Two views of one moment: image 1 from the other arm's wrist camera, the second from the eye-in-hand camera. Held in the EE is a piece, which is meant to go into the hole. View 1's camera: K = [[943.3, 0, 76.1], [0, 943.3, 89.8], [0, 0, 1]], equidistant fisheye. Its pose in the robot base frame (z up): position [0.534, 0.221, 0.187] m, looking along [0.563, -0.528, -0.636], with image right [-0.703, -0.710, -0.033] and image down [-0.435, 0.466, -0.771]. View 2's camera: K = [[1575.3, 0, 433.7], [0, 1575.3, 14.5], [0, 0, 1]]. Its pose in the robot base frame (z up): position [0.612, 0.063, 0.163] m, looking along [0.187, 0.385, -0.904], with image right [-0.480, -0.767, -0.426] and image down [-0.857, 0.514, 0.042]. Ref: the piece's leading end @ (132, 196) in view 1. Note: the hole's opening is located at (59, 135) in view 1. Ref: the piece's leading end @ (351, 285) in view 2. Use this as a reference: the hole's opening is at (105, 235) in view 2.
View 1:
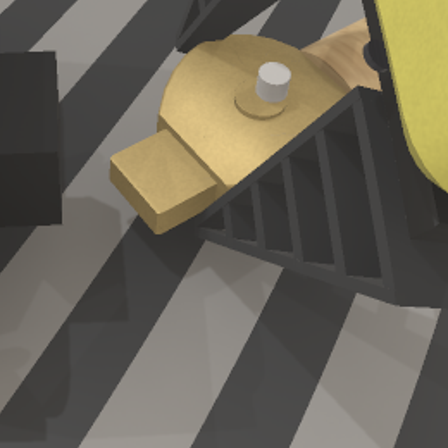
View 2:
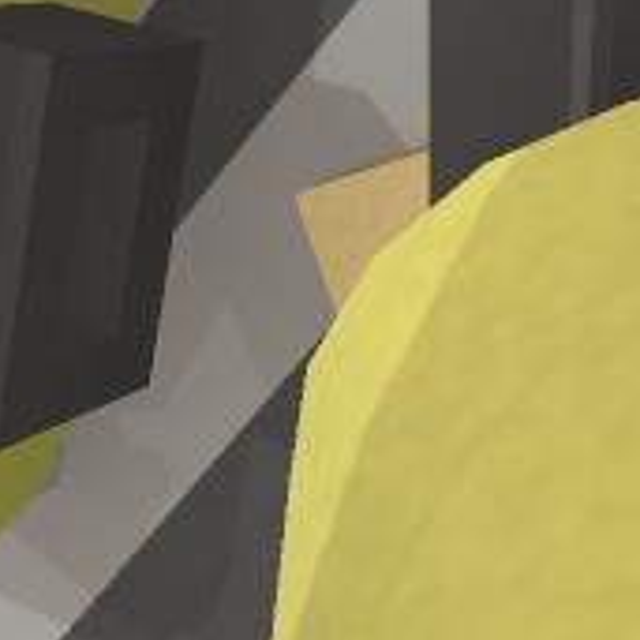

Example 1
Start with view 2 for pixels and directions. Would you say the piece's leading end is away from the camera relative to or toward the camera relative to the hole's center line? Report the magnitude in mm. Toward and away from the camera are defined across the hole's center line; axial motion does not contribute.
Away, 14.4 mm
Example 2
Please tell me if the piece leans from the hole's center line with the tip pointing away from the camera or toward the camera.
Away
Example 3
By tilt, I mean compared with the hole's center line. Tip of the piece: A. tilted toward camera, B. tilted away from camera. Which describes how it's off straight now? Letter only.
B
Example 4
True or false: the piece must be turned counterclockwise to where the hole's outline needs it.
False
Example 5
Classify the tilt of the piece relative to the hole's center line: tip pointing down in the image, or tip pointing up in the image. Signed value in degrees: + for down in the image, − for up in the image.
+28
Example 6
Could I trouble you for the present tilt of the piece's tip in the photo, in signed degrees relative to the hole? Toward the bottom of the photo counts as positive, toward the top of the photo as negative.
+28°
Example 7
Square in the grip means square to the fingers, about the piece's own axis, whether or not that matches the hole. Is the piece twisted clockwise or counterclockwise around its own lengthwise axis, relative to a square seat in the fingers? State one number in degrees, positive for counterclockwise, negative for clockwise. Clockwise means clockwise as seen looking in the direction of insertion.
-19
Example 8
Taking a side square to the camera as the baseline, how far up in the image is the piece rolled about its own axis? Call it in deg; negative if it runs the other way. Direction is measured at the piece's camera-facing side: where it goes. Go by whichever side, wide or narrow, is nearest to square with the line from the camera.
-9
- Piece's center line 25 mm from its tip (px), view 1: (233, 143)
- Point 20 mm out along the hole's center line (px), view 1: (166, 130)
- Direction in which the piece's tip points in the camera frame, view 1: [-0.85, 0.38, -0.37]
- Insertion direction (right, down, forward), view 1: [-1.00, 0.04, 0.00]
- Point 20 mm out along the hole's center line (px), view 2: (340, 314)
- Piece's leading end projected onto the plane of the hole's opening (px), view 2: (207, 238)
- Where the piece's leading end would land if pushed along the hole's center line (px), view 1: (62, 199)
